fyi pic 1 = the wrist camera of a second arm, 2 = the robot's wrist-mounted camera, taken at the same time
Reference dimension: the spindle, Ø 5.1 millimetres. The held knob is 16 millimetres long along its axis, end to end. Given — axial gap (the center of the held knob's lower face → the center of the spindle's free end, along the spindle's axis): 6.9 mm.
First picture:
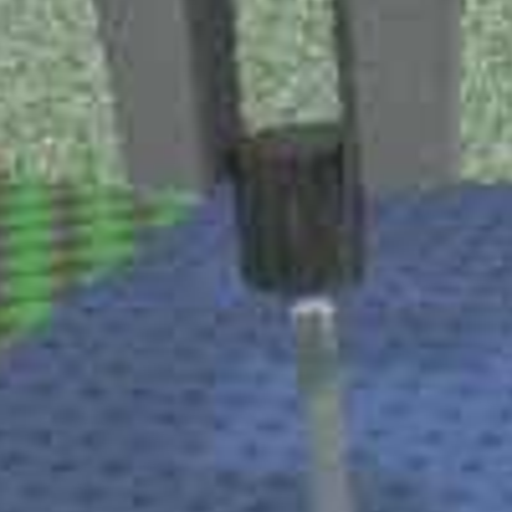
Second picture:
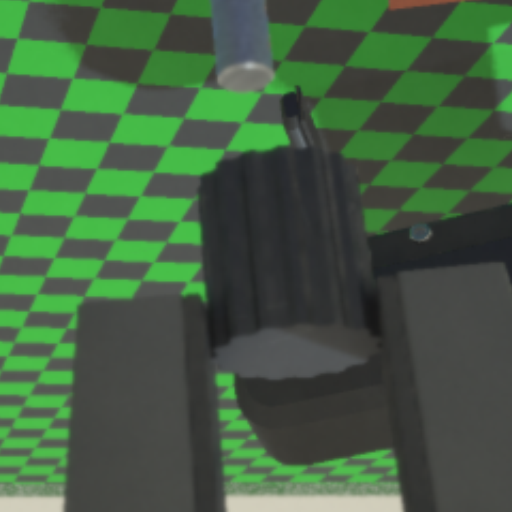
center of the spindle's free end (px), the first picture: (312, 306)
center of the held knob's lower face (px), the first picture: (305, 273)
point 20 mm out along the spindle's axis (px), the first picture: (298, 145)
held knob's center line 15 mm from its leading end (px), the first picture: (294, 147)
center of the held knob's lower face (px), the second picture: (277, 181)
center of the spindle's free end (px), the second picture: (246, 80)
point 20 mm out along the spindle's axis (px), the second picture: (268, 294)
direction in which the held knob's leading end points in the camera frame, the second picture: [-0.06, -0.83, 0.56]
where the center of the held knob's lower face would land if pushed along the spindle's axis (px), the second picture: (269, 114)
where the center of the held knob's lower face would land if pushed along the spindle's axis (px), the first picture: (310, 329)

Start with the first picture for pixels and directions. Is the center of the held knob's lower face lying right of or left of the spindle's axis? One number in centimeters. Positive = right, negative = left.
-0.04

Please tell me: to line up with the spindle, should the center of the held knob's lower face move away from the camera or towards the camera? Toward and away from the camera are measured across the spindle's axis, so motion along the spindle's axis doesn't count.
away

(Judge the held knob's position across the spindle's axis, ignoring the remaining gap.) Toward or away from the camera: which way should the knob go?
Away from the camera
